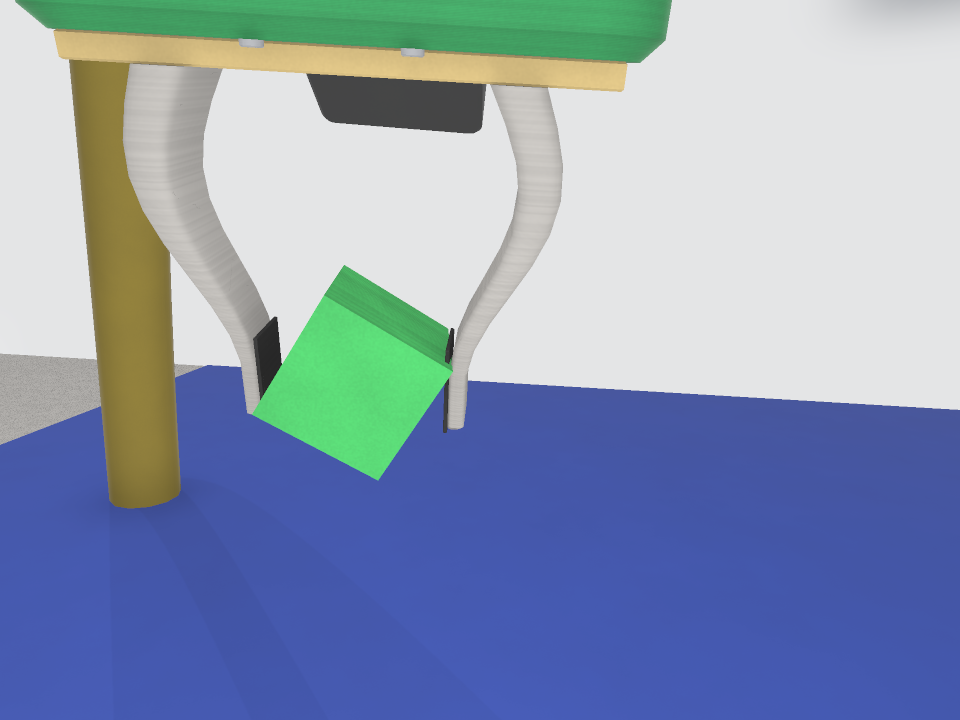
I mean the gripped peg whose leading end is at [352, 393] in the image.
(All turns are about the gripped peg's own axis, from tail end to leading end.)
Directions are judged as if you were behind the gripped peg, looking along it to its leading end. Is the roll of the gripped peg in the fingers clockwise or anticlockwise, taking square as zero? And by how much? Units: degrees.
anticlockwise, 31°
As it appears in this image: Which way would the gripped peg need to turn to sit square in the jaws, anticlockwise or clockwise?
anticlockwise
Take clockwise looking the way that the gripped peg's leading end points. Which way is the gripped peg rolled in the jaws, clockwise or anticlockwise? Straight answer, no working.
anticlockwise
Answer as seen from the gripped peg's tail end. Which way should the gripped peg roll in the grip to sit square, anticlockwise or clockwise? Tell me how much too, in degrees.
clockwise, 31°
